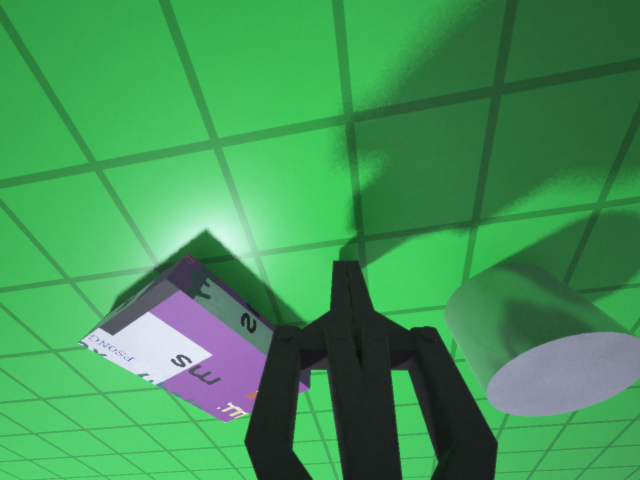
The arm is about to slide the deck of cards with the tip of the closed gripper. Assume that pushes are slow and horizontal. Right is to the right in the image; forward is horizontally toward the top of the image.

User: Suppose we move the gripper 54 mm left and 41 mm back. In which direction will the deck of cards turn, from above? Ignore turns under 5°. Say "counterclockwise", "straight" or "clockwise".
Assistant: straight
